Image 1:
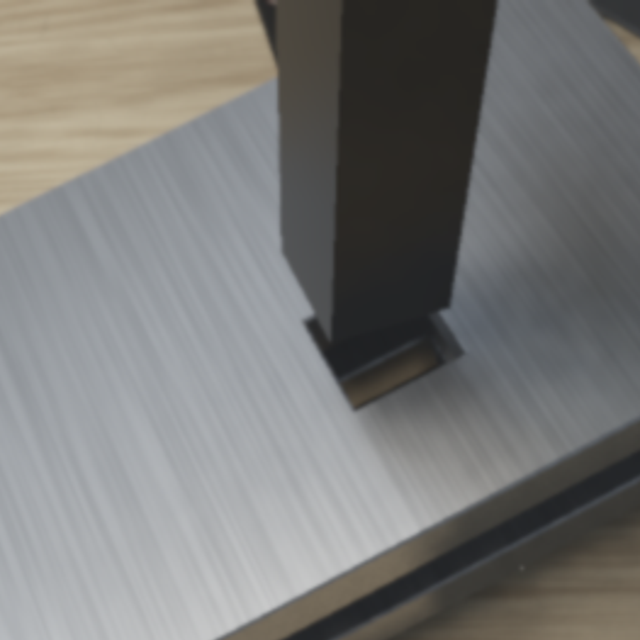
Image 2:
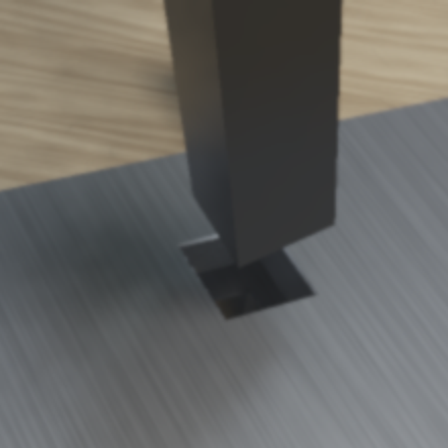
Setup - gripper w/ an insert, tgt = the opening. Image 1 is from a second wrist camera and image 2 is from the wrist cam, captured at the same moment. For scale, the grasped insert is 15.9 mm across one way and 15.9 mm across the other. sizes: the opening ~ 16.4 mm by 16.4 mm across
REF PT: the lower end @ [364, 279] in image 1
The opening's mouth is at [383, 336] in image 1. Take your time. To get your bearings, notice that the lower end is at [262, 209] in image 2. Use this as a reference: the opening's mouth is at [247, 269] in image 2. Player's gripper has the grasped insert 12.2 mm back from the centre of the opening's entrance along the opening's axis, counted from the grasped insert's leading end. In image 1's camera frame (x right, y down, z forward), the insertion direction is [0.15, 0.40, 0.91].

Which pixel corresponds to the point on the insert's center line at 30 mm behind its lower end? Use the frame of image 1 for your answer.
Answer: [378, 66]
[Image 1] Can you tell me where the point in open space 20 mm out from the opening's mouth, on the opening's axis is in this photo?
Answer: [350, 236]
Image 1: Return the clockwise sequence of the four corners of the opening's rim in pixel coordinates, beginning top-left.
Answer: [303, 321], [410, 266], [465, 351], [354, 409]
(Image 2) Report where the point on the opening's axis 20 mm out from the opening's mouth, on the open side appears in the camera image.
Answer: [274, 169]
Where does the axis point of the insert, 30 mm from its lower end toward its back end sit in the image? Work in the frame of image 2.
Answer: [252, 40]
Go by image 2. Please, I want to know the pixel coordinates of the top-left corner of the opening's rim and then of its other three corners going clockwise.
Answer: [179, 245], [267, 223], [316, 293], [226, 318]
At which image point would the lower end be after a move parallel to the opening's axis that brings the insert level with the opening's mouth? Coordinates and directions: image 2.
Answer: [247, 268]
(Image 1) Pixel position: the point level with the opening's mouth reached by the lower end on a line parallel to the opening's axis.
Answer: [383, 337]
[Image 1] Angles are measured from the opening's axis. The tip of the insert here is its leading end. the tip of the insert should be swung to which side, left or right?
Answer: right
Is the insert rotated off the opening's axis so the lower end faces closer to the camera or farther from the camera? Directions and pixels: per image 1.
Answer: closer
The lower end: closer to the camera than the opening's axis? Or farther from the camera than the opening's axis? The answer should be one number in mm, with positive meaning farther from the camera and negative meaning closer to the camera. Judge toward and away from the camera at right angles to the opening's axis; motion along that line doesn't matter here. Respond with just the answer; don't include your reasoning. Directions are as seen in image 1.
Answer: -0.2
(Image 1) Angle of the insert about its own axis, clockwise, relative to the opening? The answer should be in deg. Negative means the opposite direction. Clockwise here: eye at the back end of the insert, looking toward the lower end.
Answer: 1
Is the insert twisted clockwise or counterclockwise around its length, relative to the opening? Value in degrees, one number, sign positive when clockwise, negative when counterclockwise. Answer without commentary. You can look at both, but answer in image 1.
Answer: 1
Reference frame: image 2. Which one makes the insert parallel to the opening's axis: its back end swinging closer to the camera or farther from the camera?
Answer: farther
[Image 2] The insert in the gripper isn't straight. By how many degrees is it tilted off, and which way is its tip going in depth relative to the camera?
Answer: 9°, tip away from the camera
